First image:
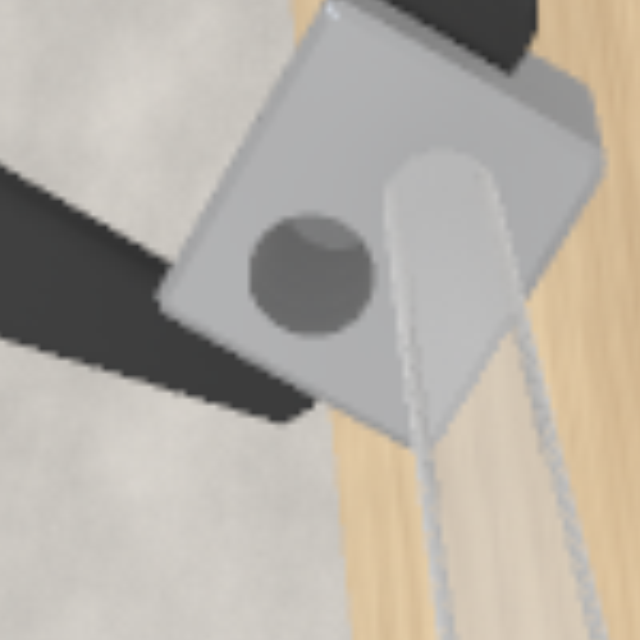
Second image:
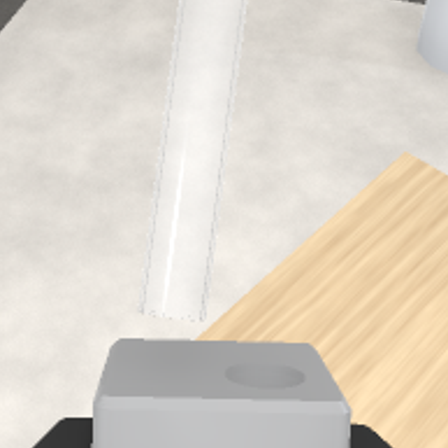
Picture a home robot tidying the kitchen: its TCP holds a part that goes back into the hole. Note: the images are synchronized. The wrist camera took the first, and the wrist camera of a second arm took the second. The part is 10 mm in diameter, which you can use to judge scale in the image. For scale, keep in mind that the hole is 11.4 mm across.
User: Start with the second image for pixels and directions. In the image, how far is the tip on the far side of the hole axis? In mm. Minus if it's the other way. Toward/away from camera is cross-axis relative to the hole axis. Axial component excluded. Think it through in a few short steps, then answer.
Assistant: The second image: tip at [171, 315], hole at [264, 375]
The first image: tip at [440, 203], hole at [311, 275]
Let g be the gap along the axis, d the offset away from the second image's camera, and s the offset to the right in the second image
s ≈ -13.5 mm
In the second image it looks 7.6 mm out along the axis: 0.95 g + 0.31 d + 0.02 s = 7.6
In the first image it looks 8.6 mm across the axis (right is positive): 0.96 d - 0.27 s = 8.6
Solving: g = 6.6 mm, d = 5.2 mm
=> 5.2

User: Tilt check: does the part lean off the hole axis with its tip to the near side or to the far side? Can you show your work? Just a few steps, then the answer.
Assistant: If it were straight, the part would be seen about 76° from end-on
It's seen about 87° from end-on
Its back end leans 87 - 76 = 11° to the far side, so its tip points to the near side
=> Near side

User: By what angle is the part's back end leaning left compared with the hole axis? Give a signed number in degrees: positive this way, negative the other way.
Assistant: -5
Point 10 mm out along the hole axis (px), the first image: [301, 308]
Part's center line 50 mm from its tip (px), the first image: [500, 524]
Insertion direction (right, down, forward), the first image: [0.00, -0.24, 0.97]
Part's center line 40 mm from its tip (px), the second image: [207, 45]
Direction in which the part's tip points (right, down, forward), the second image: [-0.13, 0.99, -0.04]
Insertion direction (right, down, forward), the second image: [-0.03, 0.99, 0.15]
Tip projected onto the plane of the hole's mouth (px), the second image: [170, 359]
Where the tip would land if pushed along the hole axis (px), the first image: [443, 185]

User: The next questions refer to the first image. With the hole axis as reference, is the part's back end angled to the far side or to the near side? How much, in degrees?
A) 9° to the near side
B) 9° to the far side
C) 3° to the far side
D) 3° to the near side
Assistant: B

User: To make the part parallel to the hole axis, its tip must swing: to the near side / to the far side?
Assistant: Far side
